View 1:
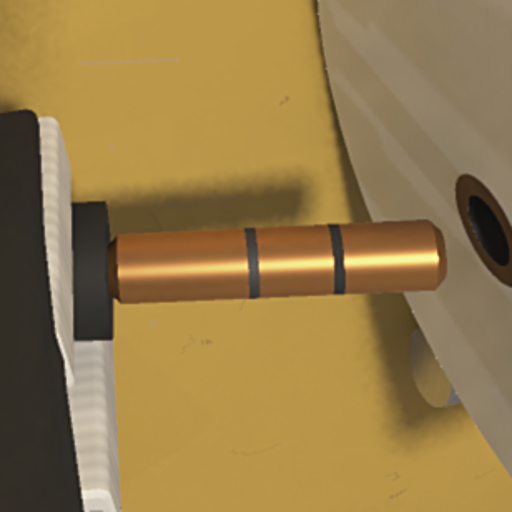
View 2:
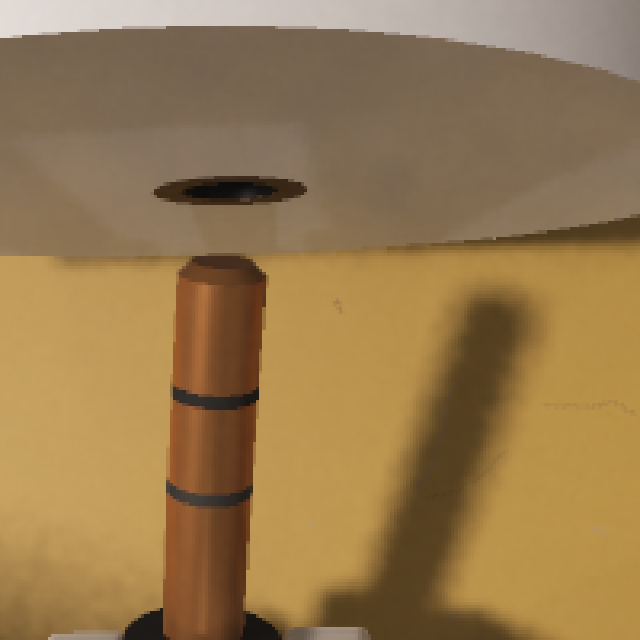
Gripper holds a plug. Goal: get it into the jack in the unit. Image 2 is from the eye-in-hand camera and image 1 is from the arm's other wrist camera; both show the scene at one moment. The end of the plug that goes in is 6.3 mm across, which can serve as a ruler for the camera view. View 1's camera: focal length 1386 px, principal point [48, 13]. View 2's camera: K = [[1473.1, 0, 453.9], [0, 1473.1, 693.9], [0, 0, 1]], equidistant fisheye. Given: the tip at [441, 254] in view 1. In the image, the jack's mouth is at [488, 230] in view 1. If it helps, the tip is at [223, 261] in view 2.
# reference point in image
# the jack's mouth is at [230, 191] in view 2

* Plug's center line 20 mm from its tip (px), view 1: [218, 264]
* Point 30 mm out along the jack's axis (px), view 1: [187, 356]
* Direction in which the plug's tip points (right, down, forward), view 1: [0.99, -0.06, -0.09]
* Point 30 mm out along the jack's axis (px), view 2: [237, 610]
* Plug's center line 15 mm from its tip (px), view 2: [211, 459]
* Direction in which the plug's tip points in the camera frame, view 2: [0.11, -0.87, -0.48]
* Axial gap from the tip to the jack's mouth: 5.2 mm
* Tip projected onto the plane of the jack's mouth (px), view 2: [222, 189]
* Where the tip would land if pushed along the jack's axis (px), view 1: [493, 232]
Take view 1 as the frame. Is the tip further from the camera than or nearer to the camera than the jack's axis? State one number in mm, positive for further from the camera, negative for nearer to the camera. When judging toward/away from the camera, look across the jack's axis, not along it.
-0.8
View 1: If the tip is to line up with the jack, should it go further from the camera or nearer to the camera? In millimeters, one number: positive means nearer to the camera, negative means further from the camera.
-0.8
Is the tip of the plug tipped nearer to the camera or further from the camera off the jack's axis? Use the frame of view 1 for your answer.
Nearer
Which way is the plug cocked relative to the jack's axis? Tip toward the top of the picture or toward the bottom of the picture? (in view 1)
Down
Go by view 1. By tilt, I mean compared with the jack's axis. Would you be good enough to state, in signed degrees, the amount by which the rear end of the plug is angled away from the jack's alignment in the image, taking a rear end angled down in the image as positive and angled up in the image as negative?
-20°
